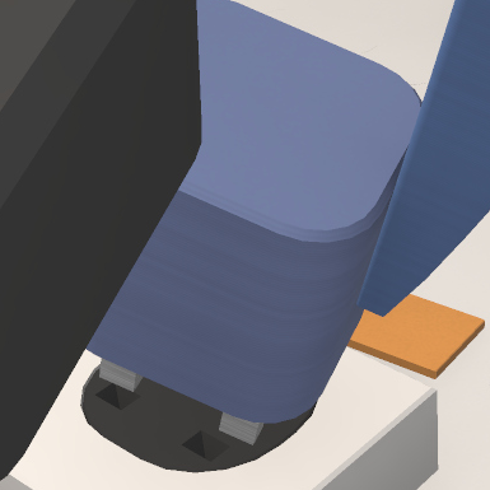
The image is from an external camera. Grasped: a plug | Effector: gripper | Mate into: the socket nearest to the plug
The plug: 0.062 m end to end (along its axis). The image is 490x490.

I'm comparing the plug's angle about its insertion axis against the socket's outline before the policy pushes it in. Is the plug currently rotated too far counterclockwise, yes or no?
Yes.

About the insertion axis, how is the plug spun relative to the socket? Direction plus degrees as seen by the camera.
CCW 20°

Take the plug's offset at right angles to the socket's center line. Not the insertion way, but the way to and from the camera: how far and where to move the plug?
2 mm farther from the camera

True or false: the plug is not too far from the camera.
True

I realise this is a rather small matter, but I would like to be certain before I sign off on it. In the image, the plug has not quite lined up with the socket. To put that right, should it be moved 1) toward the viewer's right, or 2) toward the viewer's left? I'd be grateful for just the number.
2

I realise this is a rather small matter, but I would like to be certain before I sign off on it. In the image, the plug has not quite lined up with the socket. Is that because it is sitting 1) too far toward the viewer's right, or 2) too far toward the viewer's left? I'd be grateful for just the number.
1

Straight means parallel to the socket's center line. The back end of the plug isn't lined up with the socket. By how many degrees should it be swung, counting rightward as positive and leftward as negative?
-11°

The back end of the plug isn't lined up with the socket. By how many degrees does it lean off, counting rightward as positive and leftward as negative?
+11°

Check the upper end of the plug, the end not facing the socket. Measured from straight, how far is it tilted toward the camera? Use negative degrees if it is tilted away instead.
18°

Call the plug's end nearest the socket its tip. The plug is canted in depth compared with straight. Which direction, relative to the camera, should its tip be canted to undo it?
Toward the camera
